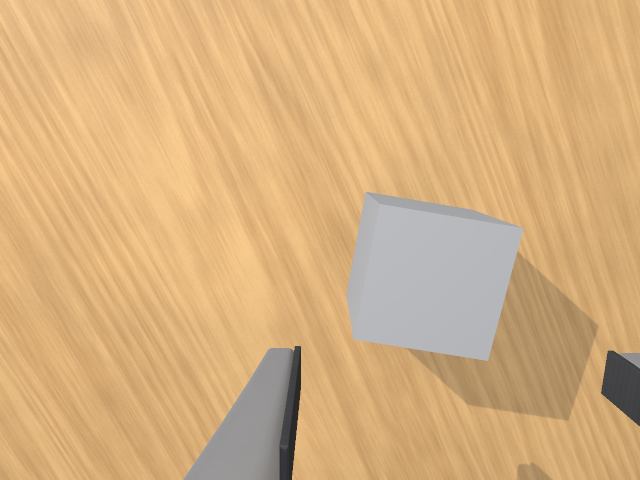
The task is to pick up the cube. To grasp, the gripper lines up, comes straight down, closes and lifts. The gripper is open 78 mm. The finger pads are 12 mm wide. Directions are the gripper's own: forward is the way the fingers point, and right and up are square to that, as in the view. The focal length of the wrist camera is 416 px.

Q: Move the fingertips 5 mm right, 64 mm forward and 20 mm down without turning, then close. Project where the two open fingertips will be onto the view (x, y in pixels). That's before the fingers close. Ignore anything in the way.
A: (321, 334) and (508, 337)

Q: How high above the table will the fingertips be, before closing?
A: 24 mm

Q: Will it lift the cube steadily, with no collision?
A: No.
